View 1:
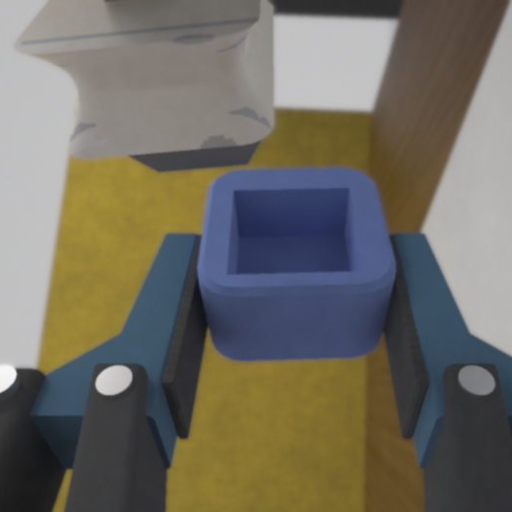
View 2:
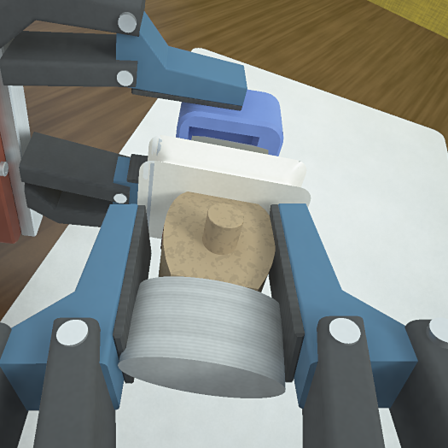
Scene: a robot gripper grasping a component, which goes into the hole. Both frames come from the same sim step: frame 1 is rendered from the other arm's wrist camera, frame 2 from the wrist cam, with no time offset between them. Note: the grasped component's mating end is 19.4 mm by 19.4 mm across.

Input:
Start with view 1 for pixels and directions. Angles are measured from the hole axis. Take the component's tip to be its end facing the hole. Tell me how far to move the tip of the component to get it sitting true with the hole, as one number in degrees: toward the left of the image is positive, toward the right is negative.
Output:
5°
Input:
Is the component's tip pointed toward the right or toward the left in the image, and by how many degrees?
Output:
Toward the right, 5°
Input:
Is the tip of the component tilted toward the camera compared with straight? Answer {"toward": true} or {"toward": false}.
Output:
{"toward": false}
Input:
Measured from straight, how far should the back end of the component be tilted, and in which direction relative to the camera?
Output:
2°, away from the camera
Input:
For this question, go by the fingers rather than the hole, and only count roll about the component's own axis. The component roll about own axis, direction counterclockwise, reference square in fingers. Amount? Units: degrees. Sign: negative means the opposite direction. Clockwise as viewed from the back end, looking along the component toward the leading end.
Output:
-9
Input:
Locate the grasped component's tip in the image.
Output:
(207, 143)
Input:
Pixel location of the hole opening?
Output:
(293, 227)
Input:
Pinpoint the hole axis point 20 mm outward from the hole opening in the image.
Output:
(293, 123)
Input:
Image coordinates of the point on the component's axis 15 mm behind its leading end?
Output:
(181, 42)
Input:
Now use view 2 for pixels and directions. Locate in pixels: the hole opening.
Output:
(218, 160)
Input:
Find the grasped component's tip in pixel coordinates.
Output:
(224, 160)
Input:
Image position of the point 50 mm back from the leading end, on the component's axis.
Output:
(210, 302)
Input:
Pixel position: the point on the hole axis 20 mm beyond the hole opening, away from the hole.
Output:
(216, 201)
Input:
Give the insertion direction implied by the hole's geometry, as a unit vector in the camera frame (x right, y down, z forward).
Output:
[0.05, -0.73, 0.68]
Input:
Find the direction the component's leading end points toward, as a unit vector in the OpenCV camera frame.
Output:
[0.08, -0.66, 0.75]
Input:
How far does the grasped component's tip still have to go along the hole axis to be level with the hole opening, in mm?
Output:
16.9 mm
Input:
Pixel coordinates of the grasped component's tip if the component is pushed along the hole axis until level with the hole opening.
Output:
(226, 126)
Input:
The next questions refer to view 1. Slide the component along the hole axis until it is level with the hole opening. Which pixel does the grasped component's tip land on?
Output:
(219, 228)
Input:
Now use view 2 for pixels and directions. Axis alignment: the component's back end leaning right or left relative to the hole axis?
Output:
left
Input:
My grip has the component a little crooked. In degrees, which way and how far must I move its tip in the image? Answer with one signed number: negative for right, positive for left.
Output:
2°
